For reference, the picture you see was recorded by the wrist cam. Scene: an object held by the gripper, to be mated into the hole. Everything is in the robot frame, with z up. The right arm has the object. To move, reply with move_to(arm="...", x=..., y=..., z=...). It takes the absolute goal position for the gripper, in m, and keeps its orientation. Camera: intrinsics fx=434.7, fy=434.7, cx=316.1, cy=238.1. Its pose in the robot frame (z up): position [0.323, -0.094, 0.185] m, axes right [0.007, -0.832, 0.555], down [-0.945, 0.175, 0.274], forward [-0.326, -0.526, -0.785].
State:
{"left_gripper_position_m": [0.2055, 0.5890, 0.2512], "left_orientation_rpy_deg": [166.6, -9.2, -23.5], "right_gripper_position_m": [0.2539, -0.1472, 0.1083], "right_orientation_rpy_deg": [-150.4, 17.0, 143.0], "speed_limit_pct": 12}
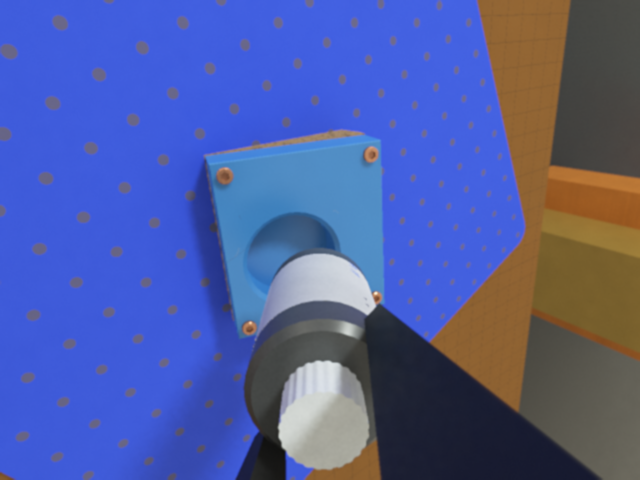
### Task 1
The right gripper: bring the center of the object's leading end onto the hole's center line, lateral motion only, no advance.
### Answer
move_to(arm="right", x=0.2530, y=-0.1465, z=0.1081)

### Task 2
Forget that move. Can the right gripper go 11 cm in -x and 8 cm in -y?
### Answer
move_to(arm="right", x=0.1439, y=-0.2272, z=0.1083)
